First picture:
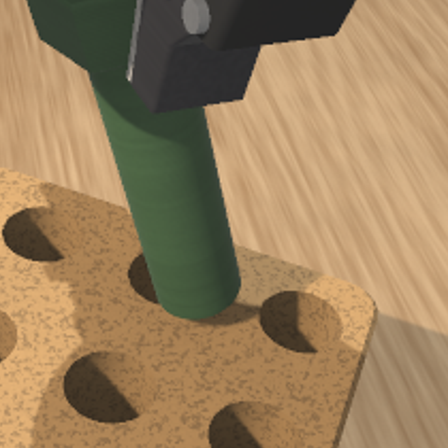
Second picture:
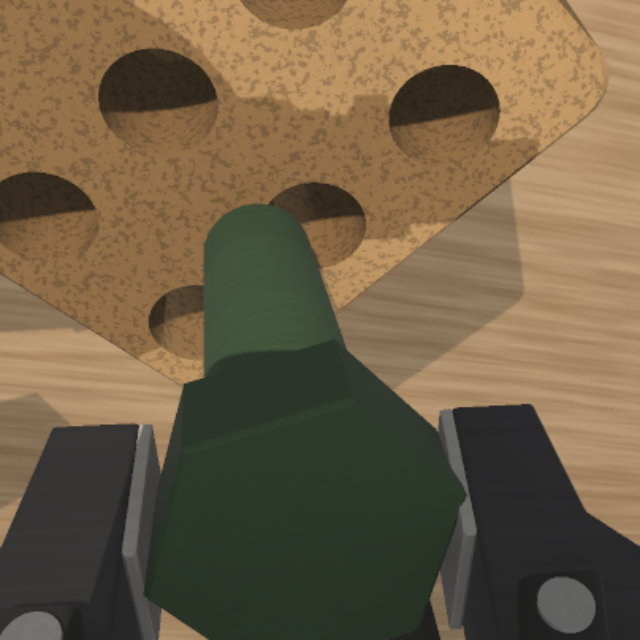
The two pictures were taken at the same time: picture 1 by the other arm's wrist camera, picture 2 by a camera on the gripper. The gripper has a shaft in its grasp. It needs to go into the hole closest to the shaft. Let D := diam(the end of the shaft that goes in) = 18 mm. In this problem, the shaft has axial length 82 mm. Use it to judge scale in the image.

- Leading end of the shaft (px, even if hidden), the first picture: (200, 292)
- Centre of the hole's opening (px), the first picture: (169, 276)
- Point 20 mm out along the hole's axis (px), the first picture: (181, 207)
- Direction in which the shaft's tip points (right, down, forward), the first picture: [0.17, 0.67, 0.72]
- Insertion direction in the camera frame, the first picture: [-0.13, 0.72, 0.68]
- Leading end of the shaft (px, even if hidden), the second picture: (256, 251)
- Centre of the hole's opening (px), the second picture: (313, 227)
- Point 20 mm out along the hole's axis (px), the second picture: (318, 300)
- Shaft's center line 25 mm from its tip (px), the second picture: (266, 306)
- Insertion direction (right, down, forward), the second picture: [-0.09, -0.60, 0.80]
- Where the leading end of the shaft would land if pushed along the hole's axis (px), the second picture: (257, 237)
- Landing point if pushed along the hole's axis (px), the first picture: (197, 305)

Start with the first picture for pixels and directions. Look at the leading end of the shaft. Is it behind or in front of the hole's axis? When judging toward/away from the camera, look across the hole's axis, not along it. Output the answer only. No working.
In front

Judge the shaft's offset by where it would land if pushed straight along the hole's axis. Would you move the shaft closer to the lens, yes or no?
No

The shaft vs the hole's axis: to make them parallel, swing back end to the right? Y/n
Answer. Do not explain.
Yes

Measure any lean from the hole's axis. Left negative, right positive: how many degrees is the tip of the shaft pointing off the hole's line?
17°

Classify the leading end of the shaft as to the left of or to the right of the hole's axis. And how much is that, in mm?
7.0 mm right

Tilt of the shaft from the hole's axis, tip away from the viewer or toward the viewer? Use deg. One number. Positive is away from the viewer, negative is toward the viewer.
6

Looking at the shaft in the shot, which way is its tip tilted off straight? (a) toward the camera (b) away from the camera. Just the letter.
b

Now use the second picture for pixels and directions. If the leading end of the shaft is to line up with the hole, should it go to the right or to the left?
Right

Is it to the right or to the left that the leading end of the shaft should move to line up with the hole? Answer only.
Right

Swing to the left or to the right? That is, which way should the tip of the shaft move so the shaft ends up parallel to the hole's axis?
Right

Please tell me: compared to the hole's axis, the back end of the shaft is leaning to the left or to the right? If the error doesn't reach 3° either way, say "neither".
Right
